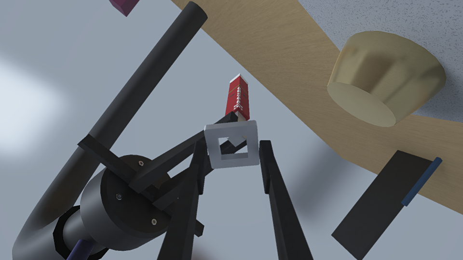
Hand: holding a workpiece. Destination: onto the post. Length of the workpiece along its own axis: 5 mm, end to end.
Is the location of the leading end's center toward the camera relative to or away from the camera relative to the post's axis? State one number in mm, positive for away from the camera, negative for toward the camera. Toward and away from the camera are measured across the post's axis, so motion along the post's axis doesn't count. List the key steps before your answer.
Leading end at (233, 142), post at (236, 139)
Gap along the axis ≈ 2.2 mm
Pushed straight on, it lands at (233, 141)
Its miss has a component of 2.3 px away from the camera
Scale that way ≈ 1.37 px/mm
Offset = 2.3 / 1.37 = 1.7 mm
Answer: 1.7
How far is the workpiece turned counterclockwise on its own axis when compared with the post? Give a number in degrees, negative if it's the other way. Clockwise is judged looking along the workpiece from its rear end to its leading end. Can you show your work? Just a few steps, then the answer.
Across its leading end, its midline runs from (208, 145) to (257, 140)
Matched to the post, that would run from (214, 155) to (252, 129)
So it's rolled about 34° clockwise
Answer: -34
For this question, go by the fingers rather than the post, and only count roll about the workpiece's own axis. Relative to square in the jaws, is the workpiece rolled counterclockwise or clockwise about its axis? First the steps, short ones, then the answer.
Across its leading end, its midline runs from (208, 145) to (257, 140)
Square in the fingers, that would run from (208, 143) to (257, 142)
So it's rolled about 6° counterclockwise
Answer: Counterclockwise
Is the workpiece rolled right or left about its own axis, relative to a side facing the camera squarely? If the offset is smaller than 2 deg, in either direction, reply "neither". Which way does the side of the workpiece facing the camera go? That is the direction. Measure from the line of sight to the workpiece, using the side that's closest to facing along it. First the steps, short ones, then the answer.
Across its leading end, its midline runs from (208, 145) to (257, 140)
Square to the camera, that would run from (208, 143) to (257, 142)
So it's rolled about 6° left
Answer: Left
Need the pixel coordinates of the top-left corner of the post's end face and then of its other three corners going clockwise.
(227, 138), (236, 131), (244, 139), (235, 146)
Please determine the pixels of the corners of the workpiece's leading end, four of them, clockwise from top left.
(204, 124), (256, 119), (259, 159), (212, 163)
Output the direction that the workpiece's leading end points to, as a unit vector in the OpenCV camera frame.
[0.00, -0.56, 0.83]
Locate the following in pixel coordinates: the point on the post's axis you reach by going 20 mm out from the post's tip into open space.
(235, 157)
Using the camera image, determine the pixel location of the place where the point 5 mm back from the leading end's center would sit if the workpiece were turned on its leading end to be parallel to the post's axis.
(232, 147)
